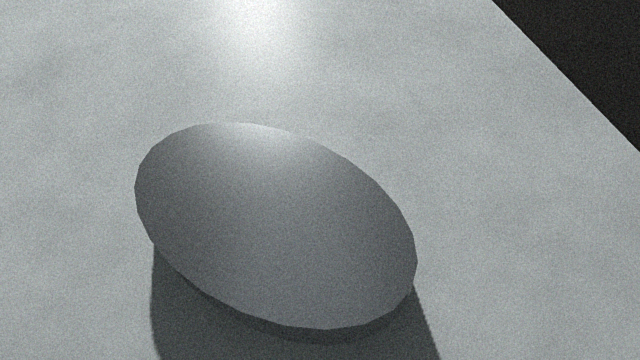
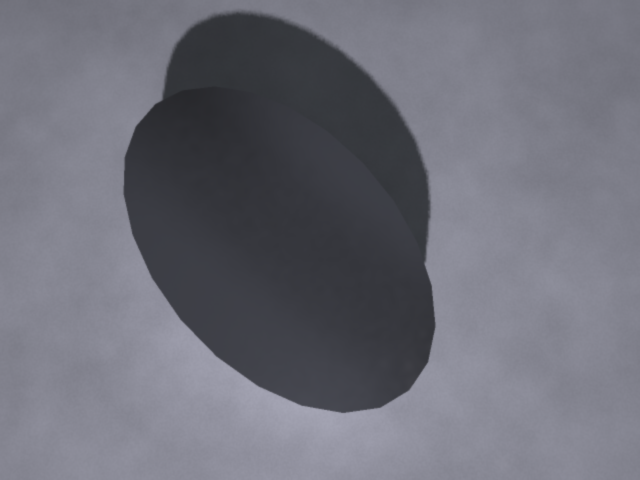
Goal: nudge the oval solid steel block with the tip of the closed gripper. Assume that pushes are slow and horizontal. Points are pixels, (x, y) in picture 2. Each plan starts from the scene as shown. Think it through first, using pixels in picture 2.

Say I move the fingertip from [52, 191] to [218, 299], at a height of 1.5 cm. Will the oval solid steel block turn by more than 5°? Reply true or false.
Center of mass: [277, 245]
Looking along the push, its line passes 2.9 cm right of the center of mass.
Pushing on the right turns it counterclockwise.
Answer: true

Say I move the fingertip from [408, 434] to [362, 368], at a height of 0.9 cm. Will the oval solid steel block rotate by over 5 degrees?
Center of mass: [277, 245]
The line of the push goes through the center of mass.
That leaves almost no lever to turn it.
Answer: No

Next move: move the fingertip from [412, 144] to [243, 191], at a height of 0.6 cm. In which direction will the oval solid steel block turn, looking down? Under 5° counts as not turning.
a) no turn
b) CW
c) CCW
Center of mass: [277, 245]
Looking along the push, its line passes 2.8 cm right of the center of mass.
Pushing on the right turns it counterclockwise.
Answer: c

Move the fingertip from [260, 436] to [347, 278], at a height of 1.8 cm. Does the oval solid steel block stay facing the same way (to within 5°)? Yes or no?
Center of mass: [277, 245]
Looking along the push, its line passes 2.9 cm right of the center of mass.
Pushing on the right turns it counterclockwise.
Answer: No

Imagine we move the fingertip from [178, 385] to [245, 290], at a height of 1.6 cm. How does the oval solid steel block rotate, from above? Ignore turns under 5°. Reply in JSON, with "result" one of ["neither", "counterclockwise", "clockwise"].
Center of mass: [277, 245]
The line of the push goes through the center of mass.
That leaves almost no lever to turn it.
Answer: {"result": "neither"}

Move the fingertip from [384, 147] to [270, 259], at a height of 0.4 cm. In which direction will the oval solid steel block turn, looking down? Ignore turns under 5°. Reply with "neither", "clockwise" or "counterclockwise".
Center of mass: [277, 245]
The line of the push goes through the center of mass.
That leaves almost no lever to turn it.
Answer: neither

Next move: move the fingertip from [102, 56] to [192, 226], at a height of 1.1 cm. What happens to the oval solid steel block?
Center of mass: [277, 245]
Looking along the push, its line passes 2.6 cm right of the center of mass.
Pushing on the right turns it counterclockwise.
Answer: It slides, and turns counterclockwise by about 10° (seen from above).
